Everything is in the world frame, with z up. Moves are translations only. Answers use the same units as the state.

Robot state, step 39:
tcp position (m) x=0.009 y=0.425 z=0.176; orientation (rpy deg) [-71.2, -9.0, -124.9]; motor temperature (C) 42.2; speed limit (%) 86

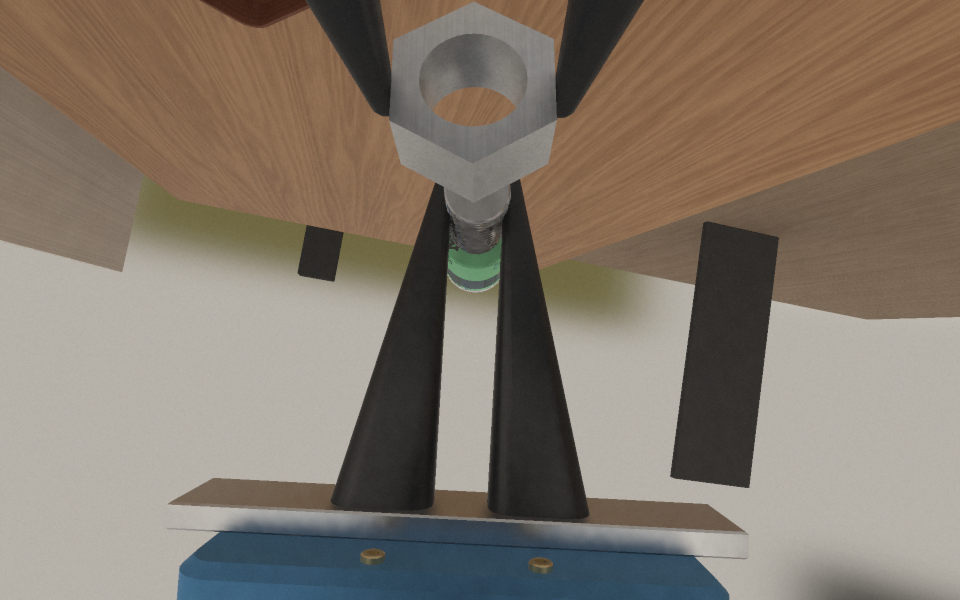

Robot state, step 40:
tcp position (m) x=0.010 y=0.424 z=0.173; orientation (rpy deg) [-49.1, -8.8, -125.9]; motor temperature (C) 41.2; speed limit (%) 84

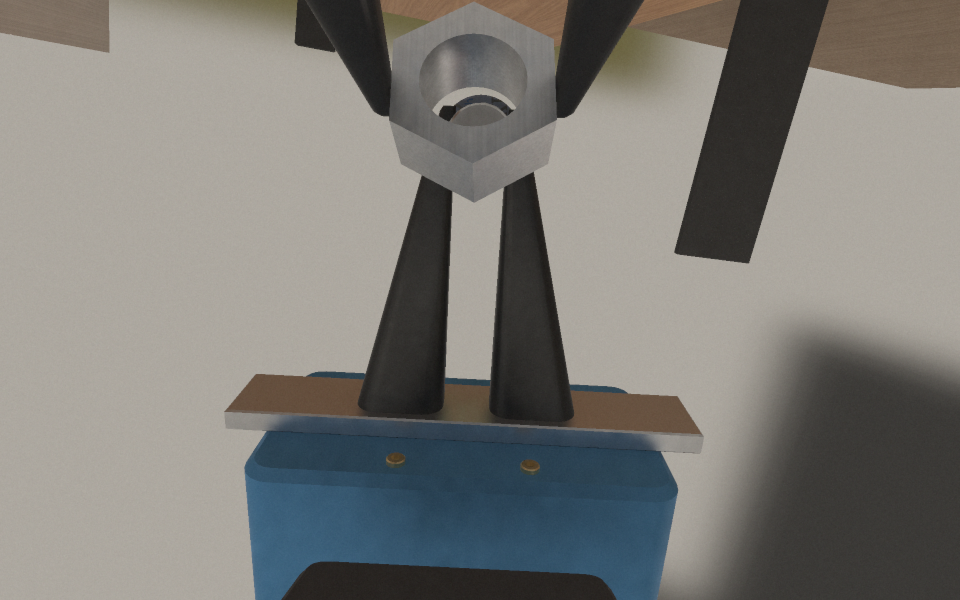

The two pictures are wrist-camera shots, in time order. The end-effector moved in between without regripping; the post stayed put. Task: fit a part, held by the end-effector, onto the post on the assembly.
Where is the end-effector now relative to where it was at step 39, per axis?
x=0.001 y=-0.001 z=-0.003

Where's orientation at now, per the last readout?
[-49.1, -8.8, -125.9]
